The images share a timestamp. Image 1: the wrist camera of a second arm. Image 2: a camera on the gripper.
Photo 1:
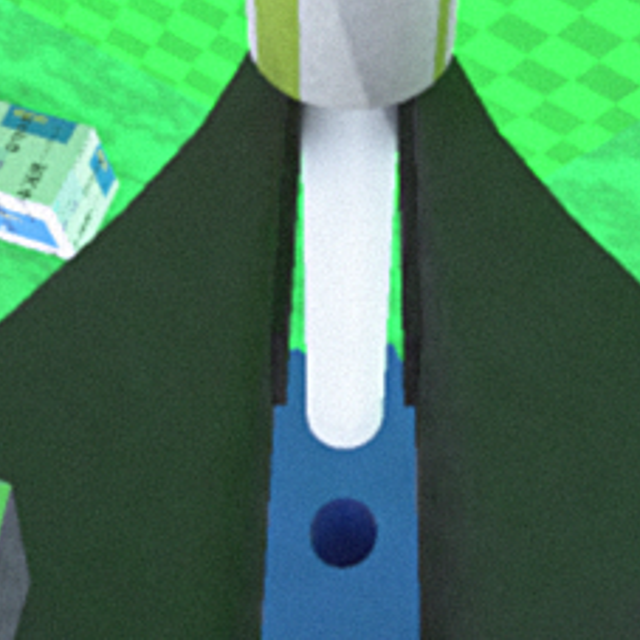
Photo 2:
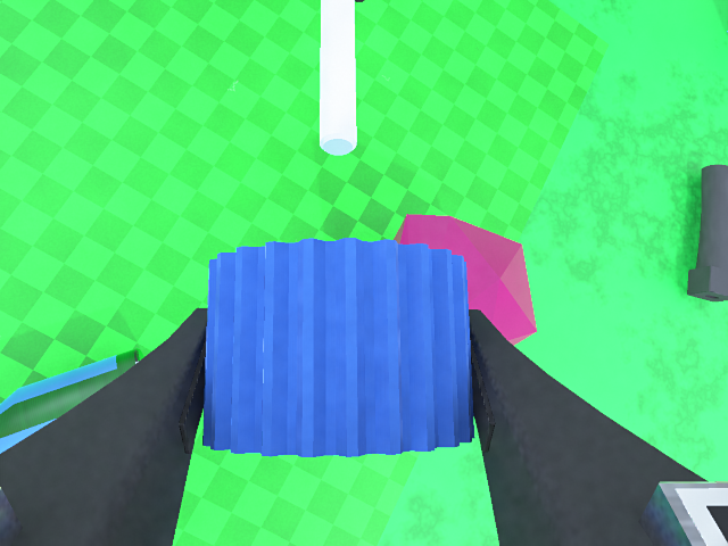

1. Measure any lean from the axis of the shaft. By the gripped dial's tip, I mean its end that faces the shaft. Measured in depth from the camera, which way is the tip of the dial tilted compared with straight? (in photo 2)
Toward the camera
